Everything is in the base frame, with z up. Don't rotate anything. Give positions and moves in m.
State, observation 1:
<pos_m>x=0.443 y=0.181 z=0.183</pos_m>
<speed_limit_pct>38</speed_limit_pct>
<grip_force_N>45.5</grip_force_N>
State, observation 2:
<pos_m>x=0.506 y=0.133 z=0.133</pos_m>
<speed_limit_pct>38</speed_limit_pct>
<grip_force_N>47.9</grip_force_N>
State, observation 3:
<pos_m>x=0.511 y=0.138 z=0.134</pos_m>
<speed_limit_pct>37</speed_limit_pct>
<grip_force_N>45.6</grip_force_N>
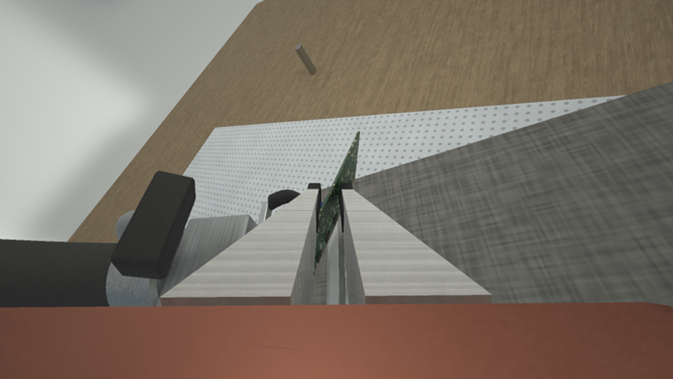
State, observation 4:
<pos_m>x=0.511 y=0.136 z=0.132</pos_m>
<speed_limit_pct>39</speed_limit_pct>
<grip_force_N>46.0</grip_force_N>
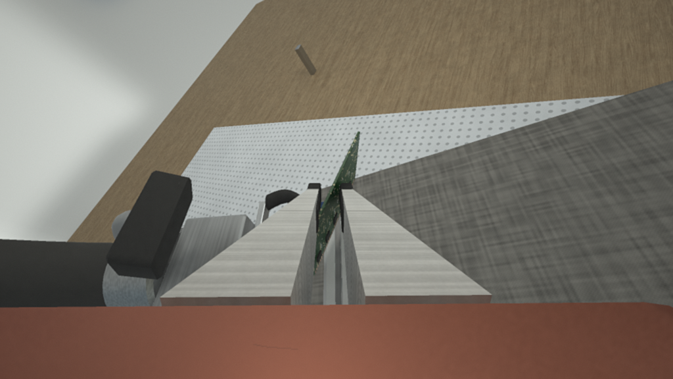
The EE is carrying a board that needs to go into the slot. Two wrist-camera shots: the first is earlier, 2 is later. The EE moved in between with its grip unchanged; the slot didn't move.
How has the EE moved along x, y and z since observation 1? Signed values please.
x=0.068 y=-0.045 z=-0.051
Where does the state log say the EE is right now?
x=0.511 y=0.136 z=0.132
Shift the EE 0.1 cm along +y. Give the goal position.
x=0.511 y=0.137 z=0.132
